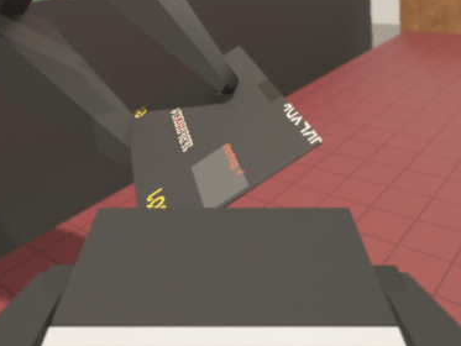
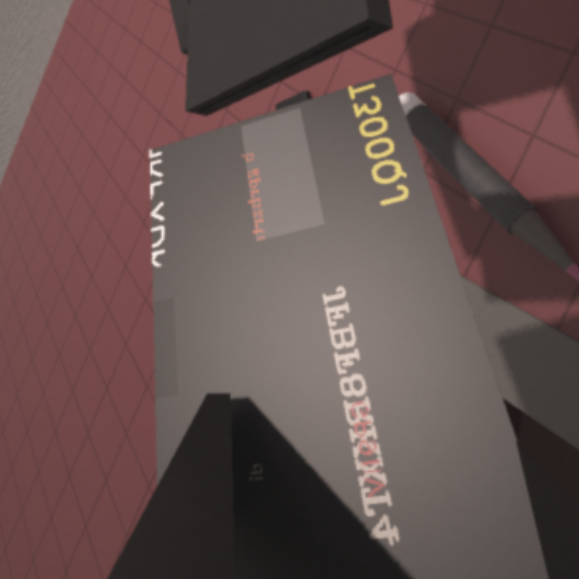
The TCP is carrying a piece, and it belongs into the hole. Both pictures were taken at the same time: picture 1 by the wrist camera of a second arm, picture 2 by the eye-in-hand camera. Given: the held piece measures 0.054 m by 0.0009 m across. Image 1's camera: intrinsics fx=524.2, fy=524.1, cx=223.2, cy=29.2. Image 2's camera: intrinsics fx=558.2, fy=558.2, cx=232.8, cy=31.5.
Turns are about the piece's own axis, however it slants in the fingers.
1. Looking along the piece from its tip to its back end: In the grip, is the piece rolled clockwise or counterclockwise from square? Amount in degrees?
25 deg clockwise

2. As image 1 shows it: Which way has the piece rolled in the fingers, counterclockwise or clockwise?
Clockwise

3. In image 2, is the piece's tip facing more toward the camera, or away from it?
Away

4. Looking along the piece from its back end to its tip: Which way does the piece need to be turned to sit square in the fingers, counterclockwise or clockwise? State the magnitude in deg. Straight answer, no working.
25 deg clockwise

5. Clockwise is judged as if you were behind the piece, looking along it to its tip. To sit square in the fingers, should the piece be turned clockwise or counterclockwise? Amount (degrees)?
25 deg clockwise
